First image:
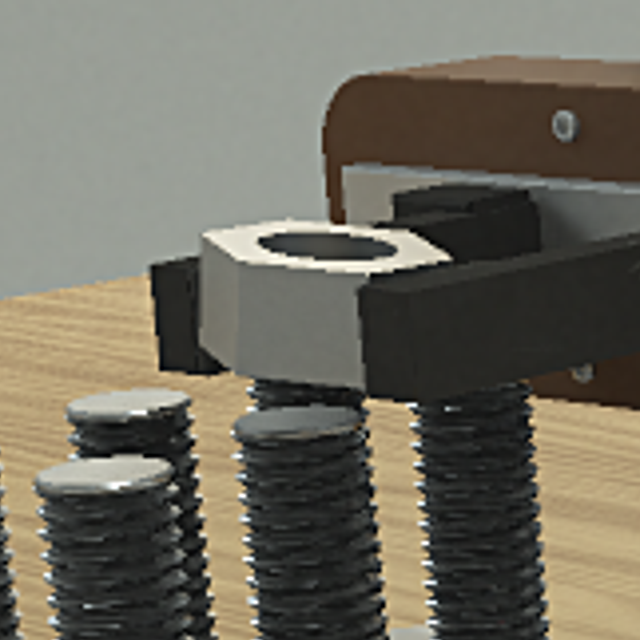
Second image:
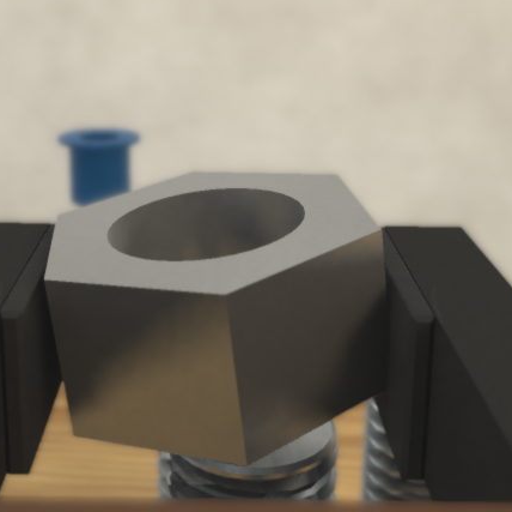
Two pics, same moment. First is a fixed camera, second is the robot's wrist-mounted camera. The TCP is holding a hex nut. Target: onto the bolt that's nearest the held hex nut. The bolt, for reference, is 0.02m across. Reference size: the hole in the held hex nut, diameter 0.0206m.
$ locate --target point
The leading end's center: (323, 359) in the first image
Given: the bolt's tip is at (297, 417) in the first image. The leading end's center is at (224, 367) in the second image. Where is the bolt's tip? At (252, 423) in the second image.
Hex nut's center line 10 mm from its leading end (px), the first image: (326, 292)
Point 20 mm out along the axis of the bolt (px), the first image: (284, 284)
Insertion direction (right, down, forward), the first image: [0.04, 0.95, 0.31]
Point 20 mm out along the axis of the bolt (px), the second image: (255, 257)
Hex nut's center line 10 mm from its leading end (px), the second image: (213, 283)
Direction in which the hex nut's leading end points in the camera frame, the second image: [0.12, 0.95, 0.28]
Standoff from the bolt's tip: 8.5 mm
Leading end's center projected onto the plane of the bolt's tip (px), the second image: (224, 438)
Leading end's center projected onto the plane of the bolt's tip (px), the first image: (329, 415)
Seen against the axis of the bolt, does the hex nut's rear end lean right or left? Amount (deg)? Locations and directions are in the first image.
6.9° right
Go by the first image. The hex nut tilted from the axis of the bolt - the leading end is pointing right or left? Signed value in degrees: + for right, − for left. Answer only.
-6.9
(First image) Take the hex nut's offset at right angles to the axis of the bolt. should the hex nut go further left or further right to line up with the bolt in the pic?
further left
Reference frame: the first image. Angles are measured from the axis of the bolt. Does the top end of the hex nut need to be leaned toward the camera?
No
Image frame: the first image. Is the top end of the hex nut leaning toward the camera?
Yes
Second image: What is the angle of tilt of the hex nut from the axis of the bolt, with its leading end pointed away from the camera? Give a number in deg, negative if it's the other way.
3.0
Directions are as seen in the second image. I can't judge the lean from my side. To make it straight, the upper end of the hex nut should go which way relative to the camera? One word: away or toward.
away
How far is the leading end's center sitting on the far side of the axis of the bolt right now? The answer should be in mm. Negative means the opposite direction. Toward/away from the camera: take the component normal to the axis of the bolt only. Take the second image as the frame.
-3.5
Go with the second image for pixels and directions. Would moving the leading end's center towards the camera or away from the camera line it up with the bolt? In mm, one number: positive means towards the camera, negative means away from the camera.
-3.5
